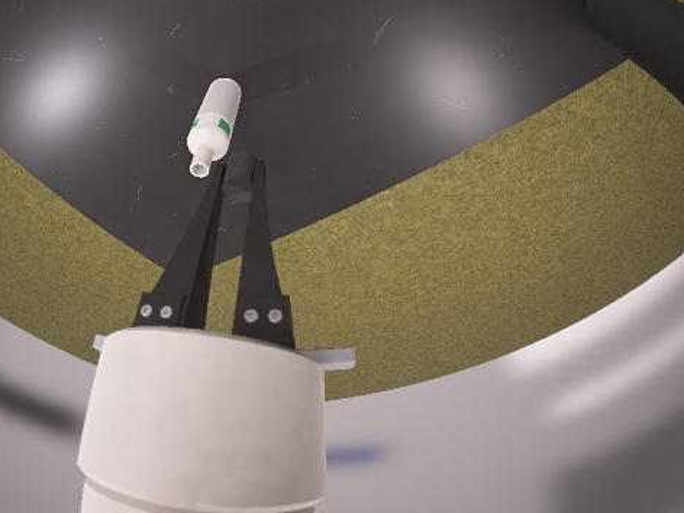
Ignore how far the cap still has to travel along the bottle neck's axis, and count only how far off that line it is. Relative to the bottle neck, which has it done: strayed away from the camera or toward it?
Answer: toward
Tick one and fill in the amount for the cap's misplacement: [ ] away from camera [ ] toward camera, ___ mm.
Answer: Toward camera, 14 mm
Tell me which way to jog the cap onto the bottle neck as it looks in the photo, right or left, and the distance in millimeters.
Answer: Left, 24 millimeters
